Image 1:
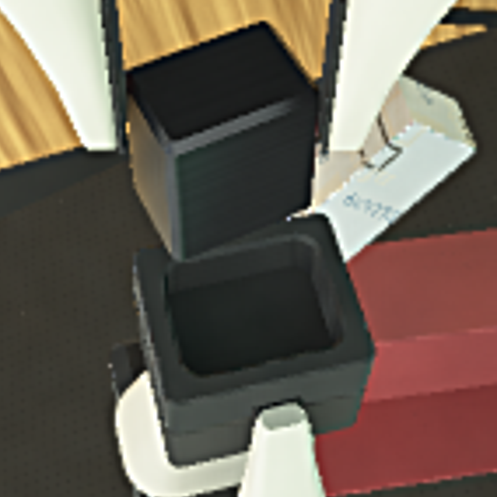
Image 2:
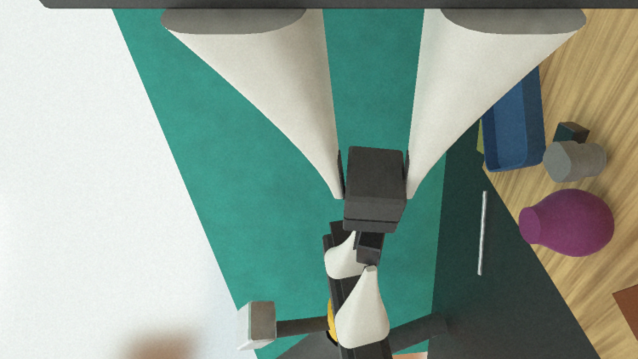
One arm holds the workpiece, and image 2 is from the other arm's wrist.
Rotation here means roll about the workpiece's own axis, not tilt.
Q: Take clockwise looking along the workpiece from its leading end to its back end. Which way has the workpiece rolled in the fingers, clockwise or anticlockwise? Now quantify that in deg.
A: Clockwise, 26 degrees
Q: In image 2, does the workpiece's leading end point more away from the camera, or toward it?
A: Toward
